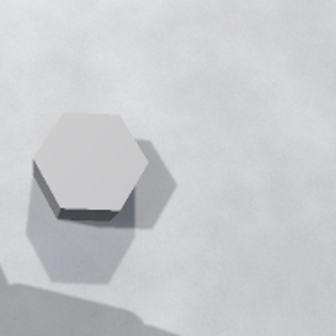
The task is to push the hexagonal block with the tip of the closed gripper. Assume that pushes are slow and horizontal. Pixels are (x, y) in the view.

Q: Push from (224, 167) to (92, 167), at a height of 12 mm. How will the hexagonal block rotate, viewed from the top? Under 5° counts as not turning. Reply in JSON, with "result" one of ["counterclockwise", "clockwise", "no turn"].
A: {"result": "no turn"}
